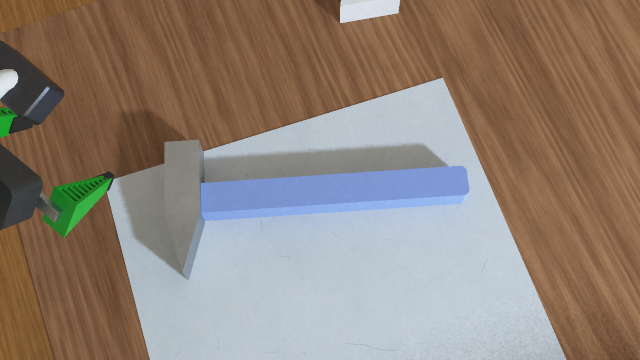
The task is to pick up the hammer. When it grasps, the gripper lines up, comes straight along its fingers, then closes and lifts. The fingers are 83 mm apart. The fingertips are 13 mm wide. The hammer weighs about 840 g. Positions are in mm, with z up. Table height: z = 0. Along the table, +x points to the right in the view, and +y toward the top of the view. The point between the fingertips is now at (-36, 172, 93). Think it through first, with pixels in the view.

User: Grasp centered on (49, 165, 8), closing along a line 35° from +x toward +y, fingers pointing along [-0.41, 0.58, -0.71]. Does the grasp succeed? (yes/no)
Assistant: Open fingertips: (151, 216) and (227, 167)
Their height above the table: 8 mm
Way in: a finger hits the hammer at (242, 181).
Answer: no
